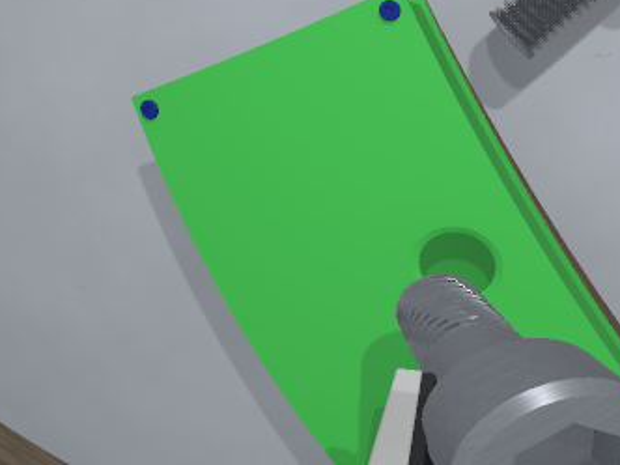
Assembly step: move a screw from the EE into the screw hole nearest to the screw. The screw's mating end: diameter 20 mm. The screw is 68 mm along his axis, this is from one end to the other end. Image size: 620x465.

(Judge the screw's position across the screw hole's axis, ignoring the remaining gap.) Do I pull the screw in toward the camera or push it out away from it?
Push it out away from the camera, 1.6 mm.

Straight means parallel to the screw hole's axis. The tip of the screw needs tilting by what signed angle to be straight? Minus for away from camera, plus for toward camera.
+8°

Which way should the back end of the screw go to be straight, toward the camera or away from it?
Away from the camera, by 8°.

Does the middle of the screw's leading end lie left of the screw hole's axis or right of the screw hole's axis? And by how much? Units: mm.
left, 0.6 mm

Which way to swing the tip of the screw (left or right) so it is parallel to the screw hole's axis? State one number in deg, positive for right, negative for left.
20

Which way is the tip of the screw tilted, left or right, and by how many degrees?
Left, 20 degrees
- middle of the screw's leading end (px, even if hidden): [439, 310]
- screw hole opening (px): [456, 266]
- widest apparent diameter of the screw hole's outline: 78 px
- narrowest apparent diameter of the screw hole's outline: 65 px
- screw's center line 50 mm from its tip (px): [520, 415]
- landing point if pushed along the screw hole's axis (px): [456, 261]
